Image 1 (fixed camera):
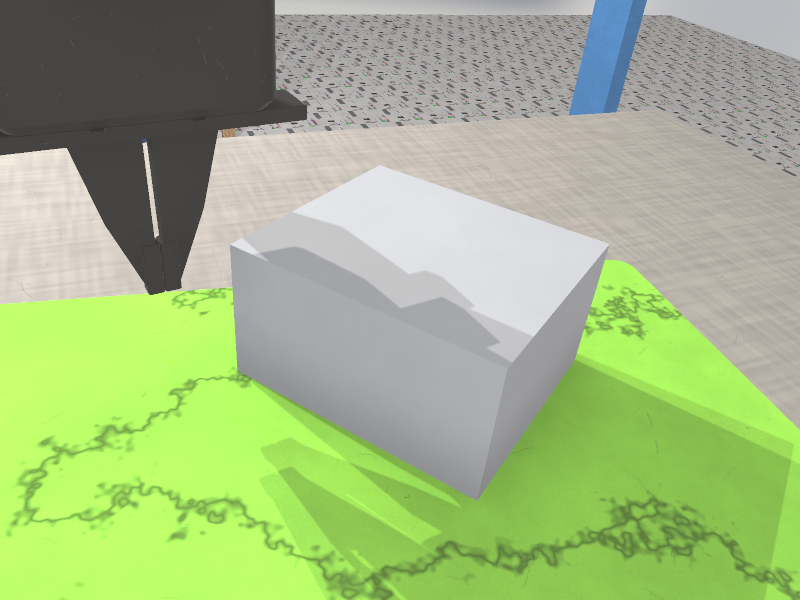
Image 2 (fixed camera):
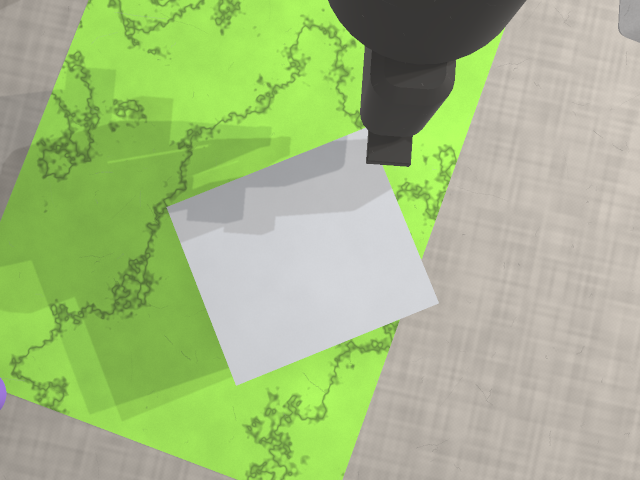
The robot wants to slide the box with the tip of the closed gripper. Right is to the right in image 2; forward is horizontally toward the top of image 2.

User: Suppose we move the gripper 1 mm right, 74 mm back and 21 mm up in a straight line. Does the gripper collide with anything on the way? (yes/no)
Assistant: yes
